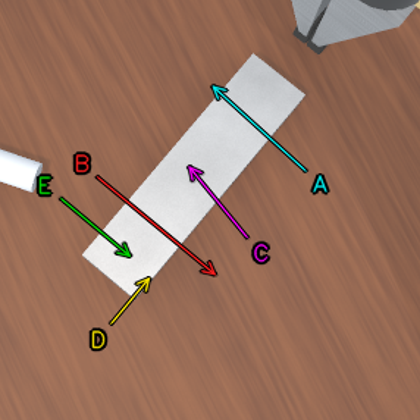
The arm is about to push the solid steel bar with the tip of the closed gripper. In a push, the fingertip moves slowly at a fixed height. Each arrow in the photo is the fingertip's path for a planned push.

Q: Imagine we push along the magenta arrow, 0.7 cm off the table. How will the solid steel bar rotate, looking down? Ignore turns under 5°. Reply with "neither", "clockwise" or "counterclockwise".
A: neither
